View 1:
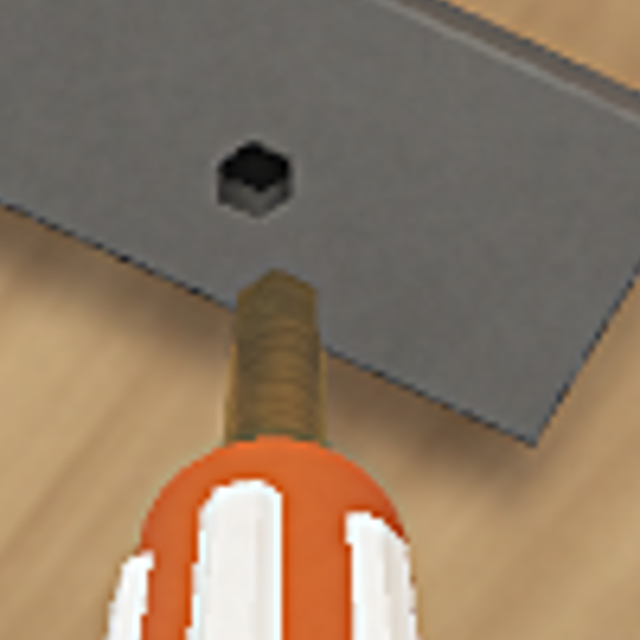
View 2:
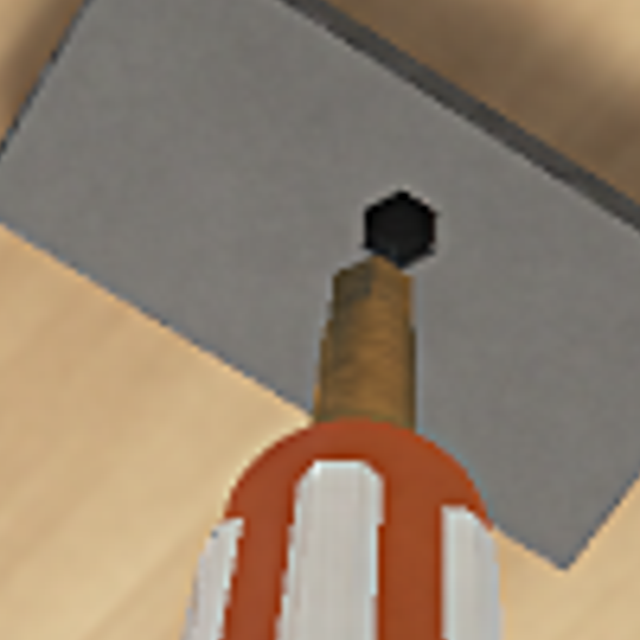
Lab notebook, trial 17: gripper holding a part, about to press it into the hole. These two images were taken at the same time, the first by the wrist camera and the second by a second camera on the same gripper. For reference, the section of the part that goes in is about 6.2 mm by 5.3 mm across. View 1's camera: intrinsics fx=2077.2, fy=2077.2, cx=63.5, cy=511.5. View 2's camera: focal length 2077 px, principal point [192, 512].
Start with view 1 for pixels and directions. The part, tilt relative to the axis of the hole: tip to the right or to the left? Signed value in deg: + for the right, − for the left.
-1
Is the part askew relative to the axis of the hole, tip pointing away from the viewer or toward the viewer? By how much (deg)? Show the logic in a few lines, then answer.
If it were straight, the part would be seen about 21° from end-on
It's seen about 19° from end-on
Its rear end leans 21 - 19 = 2° toward the viewer, so its tip points away from the viewer
=> away, 2°
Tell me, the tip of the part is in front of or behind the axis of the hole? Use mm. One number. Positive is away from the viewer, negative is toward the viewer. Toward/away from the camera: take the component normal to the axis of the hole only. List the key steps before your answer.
View 1: tip at [278, 309], hole at [255, 183]
View 2: tip at [372, 295], hole at [399, 230]
Let g be the gap along the axis, d the offset away from view 1's camera, and s the offset to the right in view 1
s ≈ 2.6 mm
In view 1 it looks 8.4 mm out along the axis: 0.31 g + 0.95 d - 0.02 s = 8.4
In view 2 it looks 4.3 mm out along the axis: 0.25 g - 0.93 d - 0.28 s = 4.3
Solving: g = 24.0 mm, d = 1.1 mm
=> 1.1
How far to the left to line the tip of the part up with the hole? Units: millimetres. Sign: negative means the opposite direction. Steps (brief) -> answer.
Tip at [278, 309], hole at [255, 183]
Gap along the axis ≈ 24.1 mm
Pushed straight in, it lands at [286, 199]
Its miss has a component of 32.9 px to the right
Scale that way ≈ 12.64 px/mm
Offset = 32.9 / 12.64 = 2.6 mm
=> 2.6
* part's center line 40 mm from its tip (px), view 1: [272, 559]
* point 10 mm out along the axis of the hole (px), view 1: [250, 224]
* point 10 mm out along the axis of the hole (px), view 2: [401, 263]
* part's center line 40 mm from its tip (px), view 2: [355, 540]
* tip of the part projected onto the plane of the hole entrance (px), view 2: [371, 210]
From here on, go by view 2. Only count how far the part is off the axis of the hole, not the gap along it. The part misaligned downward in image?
No
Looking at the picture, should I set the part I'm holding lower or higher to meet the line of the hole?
lower
